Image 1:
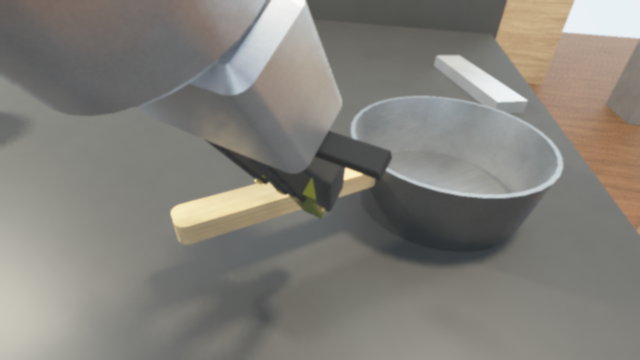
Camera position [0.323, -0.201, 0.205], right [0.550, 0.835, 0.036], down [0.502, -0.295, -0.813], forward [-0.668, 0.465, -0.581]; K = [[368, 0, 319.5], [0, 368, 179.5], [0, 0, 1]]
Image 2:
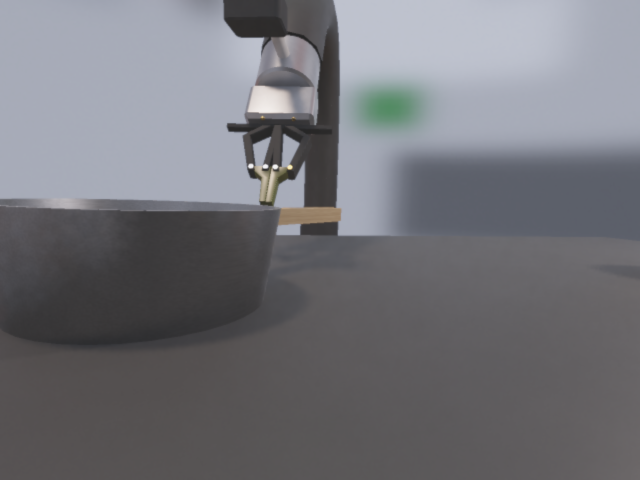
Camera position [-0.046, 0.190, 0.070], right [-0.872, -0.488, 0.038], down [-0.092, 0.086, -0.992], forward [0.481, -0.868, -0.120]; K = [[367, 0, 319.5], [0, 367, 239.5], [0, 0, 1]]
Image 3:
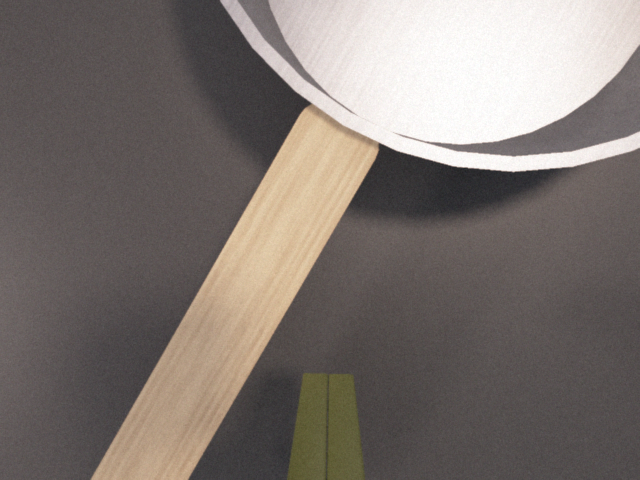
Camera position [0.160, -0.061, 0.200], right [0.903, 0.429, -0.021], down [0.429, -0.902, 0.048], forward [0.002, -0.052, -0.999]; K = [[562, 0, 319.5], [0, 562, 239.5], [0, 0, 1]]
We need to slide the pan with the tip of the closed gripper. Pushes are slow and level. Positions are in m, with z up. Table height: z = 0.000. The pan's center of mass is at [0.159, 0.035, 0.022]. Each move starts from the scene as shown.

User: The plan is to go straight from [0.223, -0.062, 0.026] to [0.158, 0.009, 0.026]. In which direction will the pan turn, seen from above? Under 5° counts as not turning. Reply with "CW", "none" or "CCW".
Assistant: CW

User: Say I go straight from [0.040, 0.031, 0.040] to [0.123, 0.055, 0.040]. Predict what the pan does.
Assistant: It slides, and turns clockwise by about 10° (seen from above).
